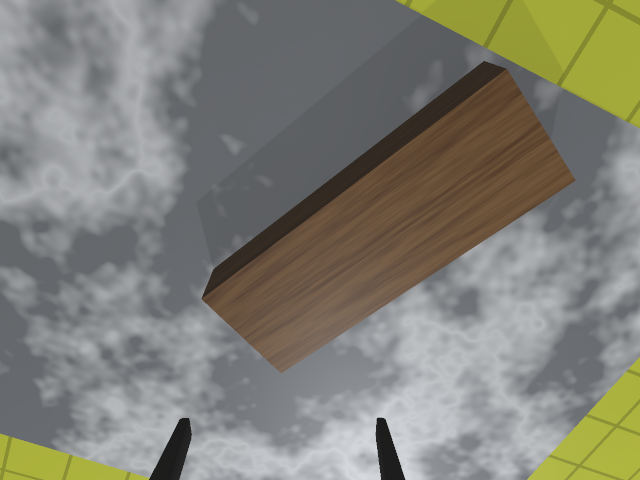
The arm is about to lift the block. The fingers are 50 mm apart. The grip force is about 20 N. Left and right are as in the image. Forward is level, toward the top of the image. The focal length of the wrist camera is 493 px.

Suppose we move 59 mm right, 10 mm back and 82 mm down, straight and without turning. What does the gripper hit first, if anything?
The block

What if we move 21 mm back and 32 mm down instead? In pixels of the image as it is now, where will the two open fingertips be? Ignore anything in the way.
(219, 401) and (363, 401)

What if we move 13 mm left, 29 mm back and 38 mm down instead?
(190, 406) and (327, 405)
